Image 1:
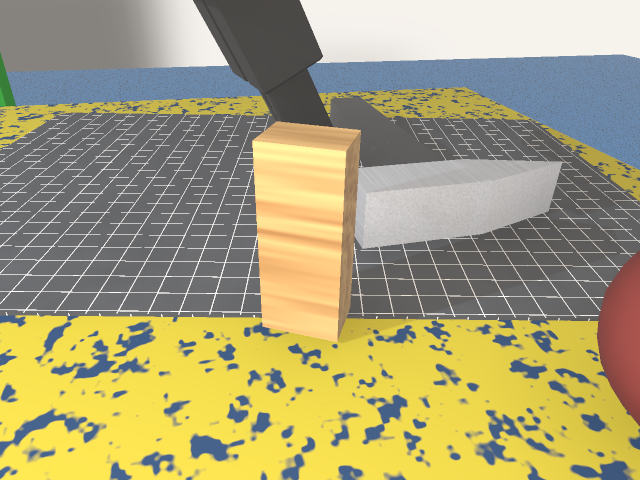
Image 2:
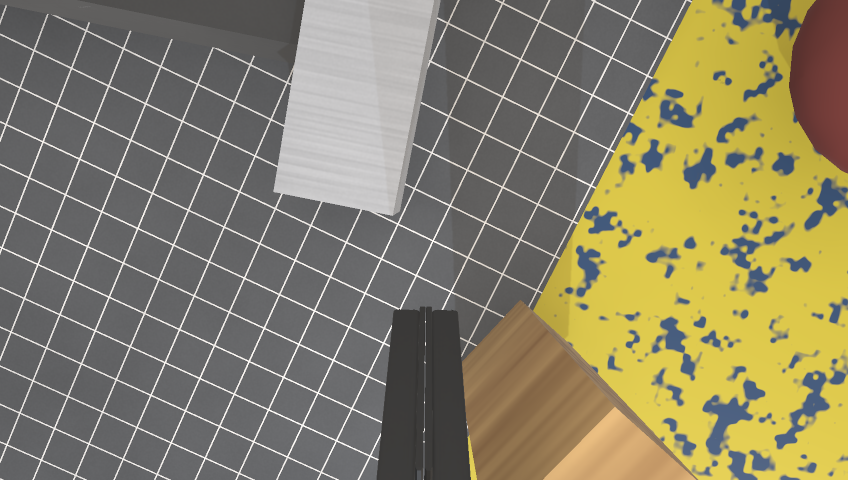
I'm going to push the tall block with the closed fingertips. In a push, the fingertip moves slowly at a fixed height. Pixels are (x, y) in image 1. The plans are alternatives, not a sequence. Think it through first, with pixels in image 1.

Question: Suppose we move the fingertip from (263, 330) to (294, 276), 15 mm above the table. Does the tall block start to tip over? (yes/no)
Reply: Center of mass: (308, 235)
The push is 15 mm up, and the edge of the base is 12 mm past the center of mass.
Tipping takes table friction over about 0.8, and most tables have less.
Answer: no

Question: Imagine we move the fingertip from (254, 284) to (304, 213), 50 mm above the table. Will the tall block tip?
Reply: Center of mass: (308, 235)
The push is 50 mm up, and the edge of the base is 11 mm past the center of mass.
Tipping takes table friction over about 0.2, and most tables have more.
Answer: Yes

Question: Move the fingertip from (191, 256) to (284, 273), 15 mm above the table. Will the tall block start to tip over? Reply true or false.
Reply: Center of mass: (308, 235)
The push is 15 mm up, and the edge of the base is 16 mm past the center of mass.
Tipping takes table friction over about 1.1, and most tables have less.
Answer: false
